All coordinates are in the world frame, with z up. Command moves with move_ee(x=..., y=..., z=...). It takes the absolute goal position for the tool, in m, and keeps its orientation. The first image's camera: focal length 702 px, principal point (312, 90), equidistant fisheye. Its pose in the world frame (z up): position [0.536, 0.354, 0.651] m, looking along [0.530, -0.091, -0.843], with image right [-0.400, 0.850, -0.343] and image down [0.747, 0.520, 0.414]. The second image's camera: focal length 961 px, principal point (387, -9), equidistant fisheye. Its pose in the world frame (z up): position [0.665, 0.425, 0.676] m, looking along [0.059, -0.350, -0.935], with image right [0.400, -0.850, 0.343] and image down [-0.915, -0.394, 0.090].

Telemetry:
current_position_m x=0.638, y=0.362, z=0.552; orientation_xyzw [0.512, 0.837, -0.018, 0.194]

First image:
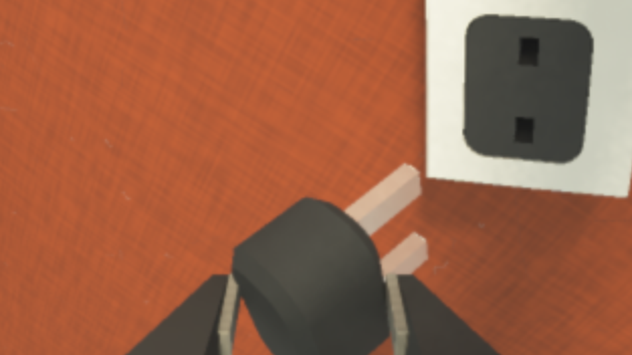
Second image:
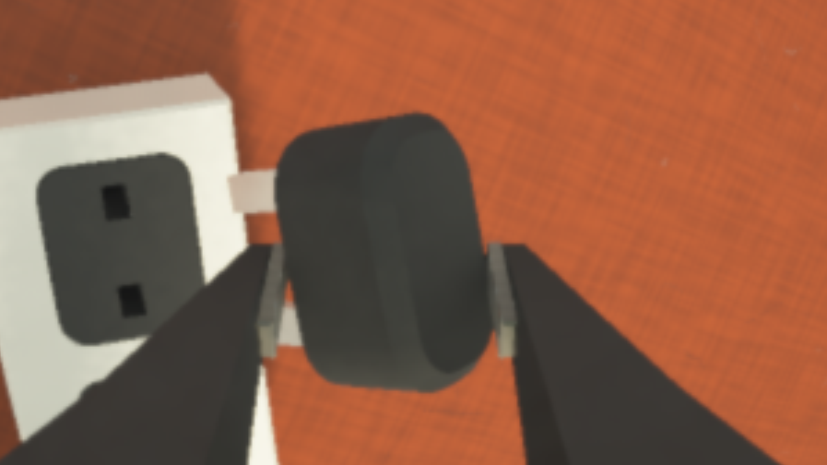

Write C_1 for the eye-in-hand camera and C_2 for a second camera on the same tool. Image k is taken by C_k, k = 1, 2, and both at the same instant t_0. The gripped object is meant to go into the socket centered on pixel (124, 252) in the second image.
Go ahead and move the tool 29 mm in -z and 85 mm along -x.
move_ee(x=0.553, y=0.362, z=0.523)
